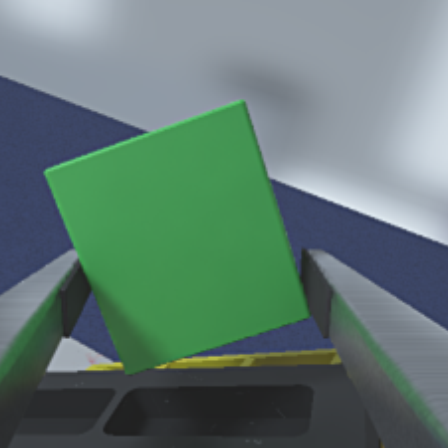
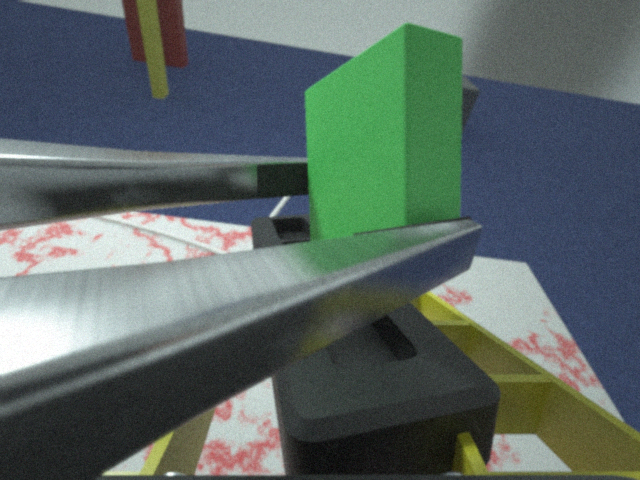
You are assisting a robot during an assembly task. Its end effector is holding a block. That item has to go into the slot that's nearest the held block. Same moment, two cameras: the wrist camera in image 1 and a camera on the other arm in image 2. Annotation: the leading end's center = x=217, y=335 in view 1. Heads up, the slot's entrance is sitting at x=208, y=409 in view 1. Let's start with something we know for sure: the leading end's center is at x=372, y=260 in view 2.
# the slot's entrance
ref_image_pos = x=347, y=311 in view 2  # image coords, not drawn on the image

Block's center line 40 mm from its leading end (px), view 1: x=149, y=144
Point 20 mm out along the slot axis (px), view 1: x=190, y=320
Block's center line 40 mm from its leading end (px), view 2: x=369, y=78
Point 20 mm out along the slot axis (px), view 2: x=348, y=234
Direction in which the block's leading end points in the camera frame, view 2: [0.03, 0.99, 0.12]
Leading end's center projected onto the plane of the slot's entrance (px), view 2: x=371, y=315
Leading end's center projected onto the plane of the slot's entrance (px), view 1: x=228, y=396

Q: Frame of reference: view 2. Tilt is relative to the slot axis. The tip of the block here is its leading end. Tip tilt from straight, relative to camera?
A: 9.7° toward the camera.

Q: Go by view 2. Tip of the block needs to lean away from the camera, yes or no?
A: Yes

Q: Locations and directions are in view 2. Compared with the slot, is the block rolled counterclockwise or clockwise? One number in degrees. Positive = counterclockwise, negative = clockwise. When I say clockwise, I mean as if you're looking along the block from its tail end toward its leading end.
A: 15.3

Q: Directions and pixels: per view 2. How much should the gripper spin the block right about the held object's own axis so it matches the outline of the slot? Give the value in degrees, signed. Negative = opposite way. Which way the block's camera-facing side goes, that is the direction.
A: -15.3

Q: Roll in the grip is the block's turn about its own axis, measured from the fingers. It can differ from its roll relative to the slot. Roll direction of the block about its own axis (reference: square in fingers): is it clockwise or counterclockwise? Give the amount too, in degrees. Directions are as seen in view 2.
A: Clockwise, 0.5°

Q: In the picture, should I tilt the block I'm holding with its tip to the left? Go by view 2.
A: Yes

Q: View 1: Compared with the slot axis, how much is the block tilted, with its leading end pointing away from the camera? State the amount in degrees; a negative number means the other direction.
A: -4.5

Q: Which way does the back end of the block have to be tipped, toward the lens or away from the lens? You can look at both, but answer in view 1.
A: Toward the lens

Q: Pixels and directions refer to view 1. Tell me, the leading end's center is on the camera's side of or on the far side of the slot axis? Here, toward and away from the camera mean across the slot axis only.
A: Far side

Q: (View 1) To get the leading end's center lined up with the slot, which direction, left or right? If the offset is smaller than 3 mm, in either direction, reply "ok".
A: Left

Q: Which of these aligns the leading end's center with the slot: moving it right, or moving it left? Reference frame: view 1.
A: Left
